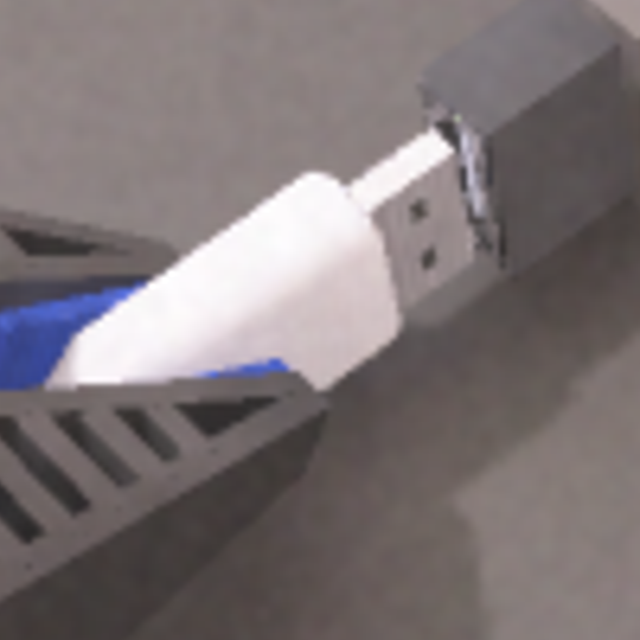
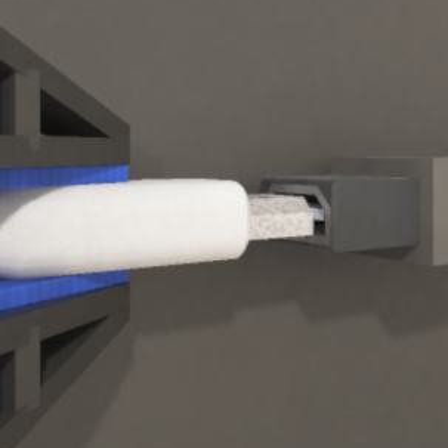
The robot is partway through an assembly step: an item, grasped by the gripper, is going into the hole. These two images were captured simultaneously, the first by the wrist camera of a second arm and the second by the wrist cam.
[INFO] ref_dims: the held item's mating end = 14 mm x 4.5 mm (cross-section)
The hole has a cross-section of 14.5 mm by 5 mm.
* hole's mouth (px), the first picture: [463, 178]
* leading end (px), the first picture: [448, 188]
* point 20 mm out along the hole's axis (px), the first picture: [261, 320]
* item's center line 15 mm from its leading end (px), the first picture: [297, 295]
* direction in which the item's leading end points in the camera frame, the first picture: [0.76, -0.53, 0.37]
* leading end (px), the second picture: [284, 212]
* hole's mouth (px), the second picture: [294, 212]
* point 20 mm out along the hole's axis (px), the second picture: [137, 221]
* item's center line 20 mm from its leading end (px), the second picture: [123, 222]
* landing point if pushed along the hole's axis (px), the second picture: [294, 212]
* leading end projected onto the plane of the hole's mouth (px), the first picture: [462, 178]
